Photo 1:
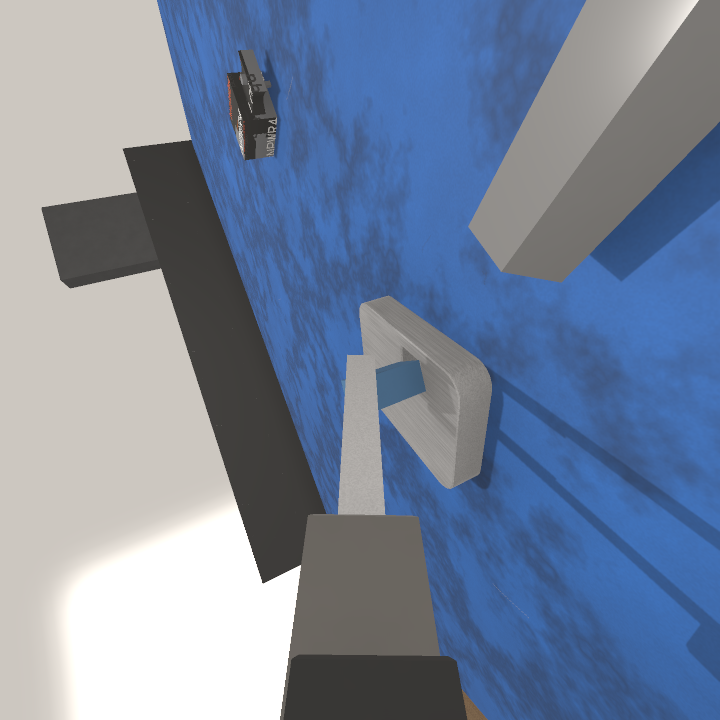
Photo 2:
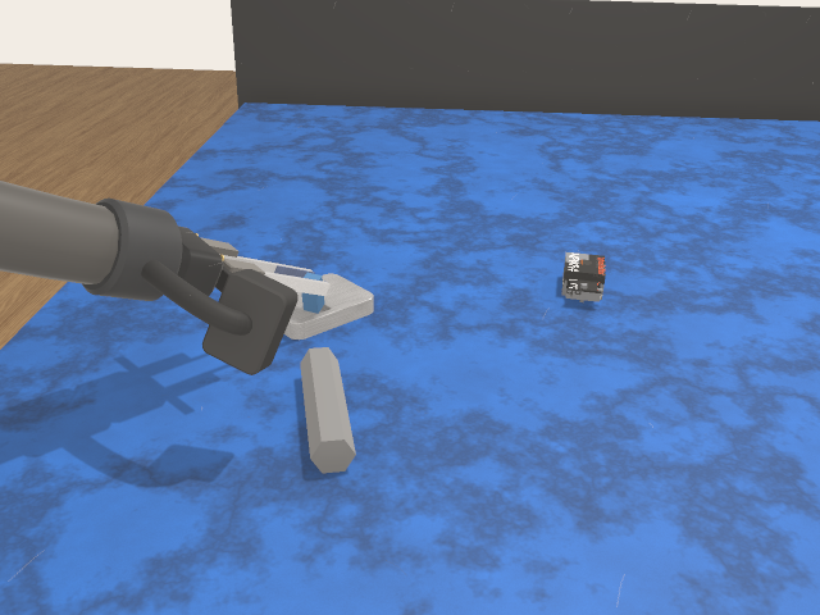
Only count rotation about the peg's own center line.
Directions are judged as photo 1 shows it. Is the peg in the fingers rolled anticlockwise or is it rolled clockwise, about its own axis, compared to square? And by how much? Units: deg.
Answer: Anticlockwise, 30 degrees
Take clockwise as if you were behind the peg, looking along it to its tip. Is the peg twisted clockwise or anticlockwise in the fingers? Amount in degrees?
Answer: Anticlockwise, 30 degrees
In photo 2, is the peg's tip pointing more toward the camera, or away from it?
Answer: Away
